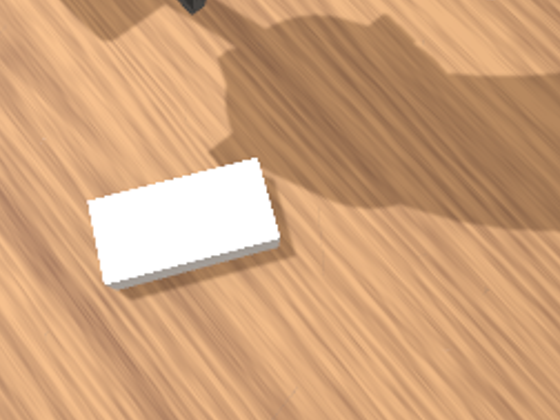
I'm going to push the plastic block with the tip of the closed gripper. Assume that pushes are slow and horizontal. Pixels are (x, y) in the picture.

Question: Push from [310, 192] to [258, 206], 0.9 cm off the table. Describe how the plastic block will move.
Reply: It slides along with almost no turn.

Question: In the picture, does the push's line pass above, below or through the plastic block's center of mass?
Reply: Through it

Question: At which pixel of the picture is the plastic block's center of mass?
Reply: [186, 224]
